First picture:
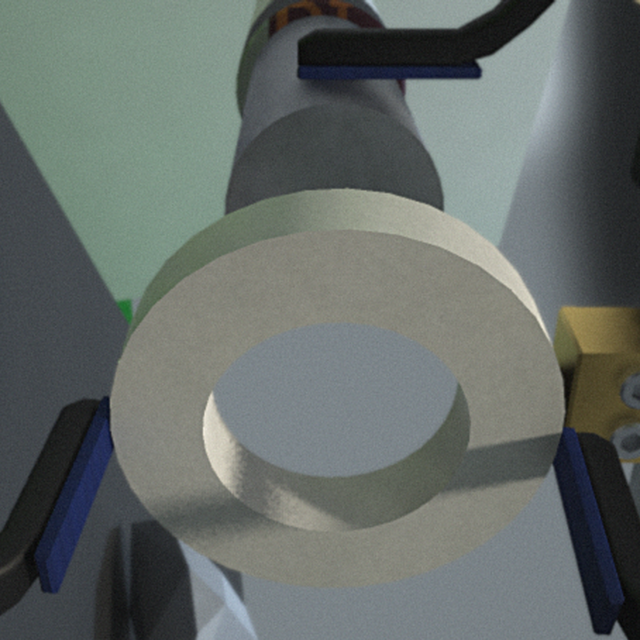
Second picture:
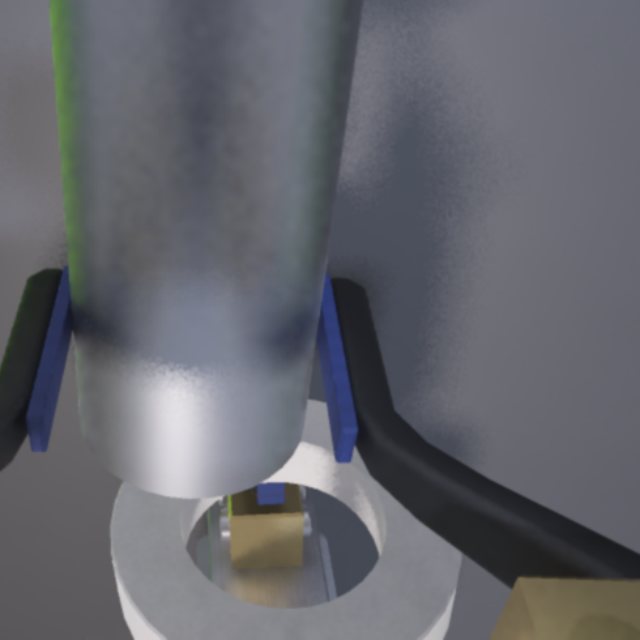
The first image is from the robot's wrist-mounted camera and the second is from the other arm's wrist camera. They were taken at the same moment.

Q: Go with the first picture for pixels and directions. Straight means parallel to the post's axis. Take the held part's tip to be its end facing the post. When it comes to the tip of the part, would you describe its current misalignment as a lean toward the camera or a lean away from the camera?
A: Toward

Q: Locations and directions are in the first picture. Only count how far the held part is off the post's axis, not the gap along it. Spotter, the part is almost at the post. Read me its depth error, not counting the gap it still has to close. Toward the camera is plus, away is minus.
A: -11.1 mm

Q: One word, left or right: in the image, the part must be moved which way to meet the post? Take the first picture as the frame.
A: right

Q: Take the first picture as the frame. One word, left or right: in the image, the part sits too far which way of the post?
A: left

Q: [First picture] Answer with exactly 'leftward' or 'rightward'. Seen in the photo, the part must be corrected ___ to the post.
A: rightward
